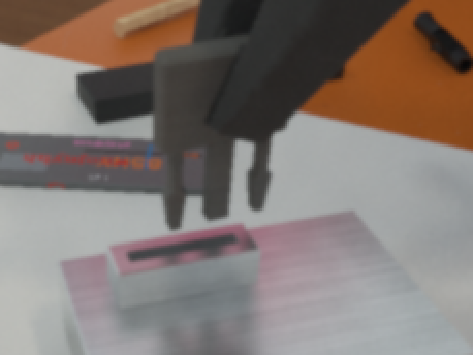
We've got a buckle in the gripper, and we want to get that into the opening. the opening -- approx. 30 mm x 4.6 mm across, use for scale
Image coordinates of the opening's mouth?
[183, 247]
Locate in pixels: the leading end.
[215, 216]
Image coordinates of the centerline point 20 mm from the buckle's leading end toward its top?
[219, 150]
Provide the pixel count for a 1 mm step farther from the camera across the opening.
2.3
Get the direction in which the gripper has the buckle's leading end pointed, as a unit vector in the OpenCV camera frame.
[0.00, 0.74, 0.68]
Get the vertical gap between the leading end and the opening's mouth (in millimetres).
4.8
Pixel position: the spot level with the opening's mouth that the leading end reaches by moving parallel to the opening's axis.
[214, 230]
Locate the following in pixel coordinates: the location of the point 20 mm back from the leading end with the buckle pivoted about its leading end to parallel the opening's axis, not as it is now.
[219, 149]
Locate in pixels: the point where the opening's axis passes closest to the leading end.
[183, 232]
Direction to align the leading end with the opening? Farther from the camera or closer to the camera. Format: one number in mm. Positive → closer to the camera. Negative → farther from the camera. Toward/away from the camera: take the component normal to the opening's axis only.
+7.9
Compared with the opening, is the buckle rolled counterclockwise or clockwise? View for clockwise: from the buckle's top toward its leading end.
counterclockwise
